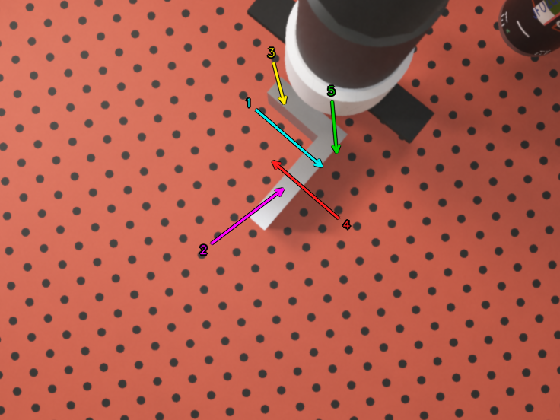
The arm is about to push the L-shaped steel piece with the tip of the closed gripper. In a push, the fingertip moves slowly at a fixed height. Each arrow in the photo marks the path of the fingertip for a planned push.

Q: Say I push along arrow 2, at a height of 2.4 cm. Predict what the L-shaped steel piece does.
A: It slides, and turns counterclockwise by about 10° (seen from above).
